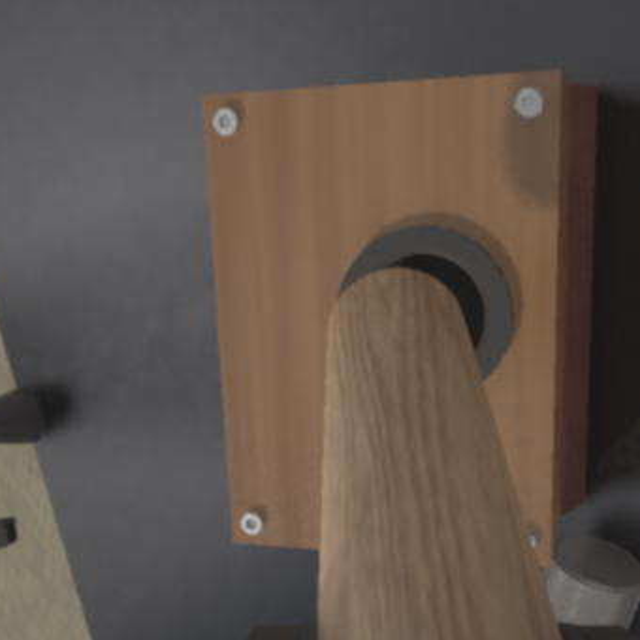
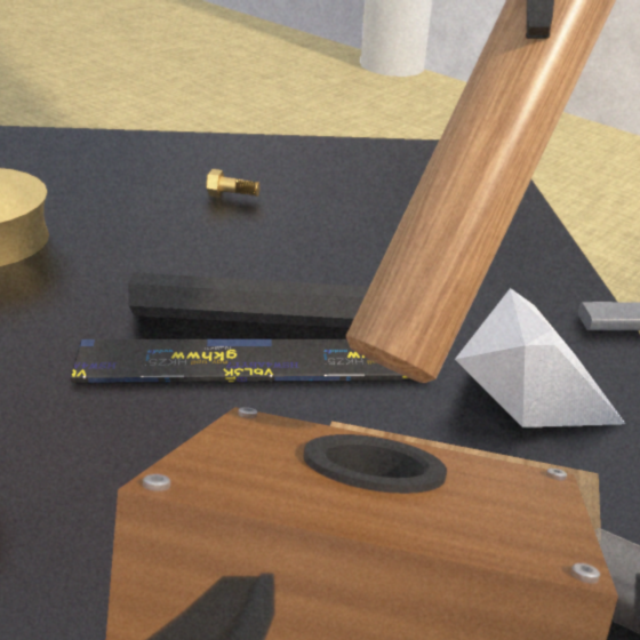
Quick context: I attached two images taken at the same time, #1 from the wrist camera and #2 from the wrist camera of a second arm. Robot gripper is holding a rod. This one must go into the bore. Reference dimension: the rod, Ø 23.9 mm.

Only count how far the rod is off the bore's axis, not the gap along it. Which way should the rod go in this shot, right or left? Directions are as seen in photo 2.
It should go right.
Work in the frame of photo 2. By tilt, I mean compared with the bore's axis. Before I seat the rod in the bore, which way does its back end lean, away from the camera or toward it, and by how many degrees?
Away from the camera, by 15 degrees.
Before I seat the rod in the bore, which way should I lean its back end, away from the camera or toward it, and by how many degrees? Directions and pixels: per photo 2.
Toward the camera, by 15 degrees.
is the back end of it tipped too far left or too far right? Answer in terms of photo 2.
right
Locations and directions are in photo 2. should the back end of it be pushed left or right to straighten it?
left
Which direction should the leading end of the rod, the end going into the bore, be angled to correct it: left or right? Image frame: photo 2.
right
